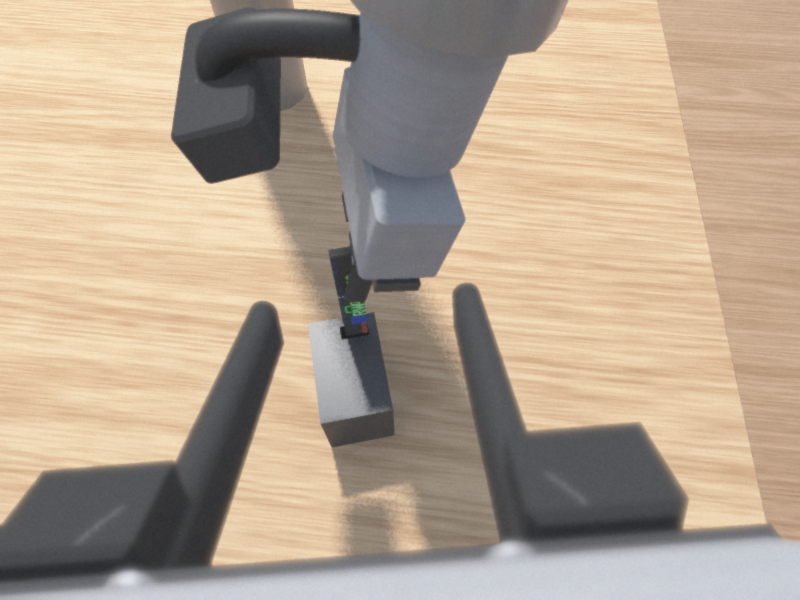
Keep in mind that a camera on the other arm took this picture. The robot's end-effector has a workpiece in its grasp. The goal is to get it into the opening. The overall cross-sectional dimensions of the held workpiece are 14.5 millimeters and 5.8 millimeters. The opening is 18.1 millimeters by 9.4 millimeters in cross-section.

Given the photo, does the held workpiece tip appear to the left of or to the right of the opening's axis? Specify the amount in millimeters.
1 mm right

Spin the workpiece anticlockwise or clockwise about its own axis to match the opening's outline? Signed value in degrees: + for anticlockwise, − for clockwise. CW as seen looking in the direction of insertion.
0.0
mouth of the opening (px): [354, 330]
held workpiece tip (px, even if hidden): [356, 330]
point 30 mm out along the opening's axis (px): [350, 308]
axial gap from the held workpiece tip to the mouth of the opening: 0 mm
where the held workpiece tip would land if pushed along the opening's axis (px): [356, 330]
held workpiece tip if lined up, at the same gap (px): [354, 330]
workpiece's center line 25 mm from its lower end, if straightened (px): [353, 312]
